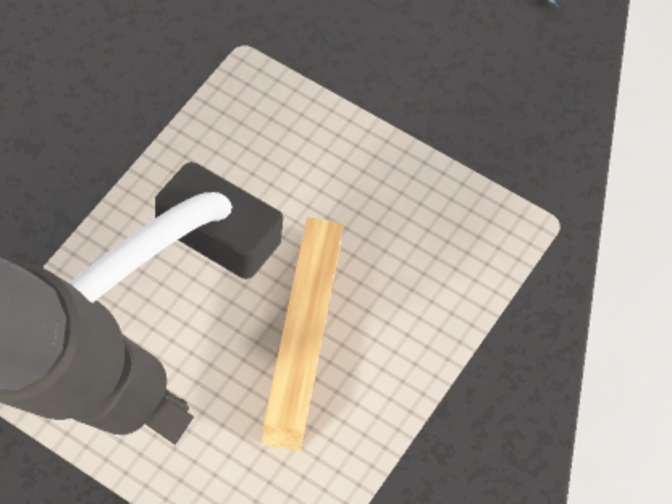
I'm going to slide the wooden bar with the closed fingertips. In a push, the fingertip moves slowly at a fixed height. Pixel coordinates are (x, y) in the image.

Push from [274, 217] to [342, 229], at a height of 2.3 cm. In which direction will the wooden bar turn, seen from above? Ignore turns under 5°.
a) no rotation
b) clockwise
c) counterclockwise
b
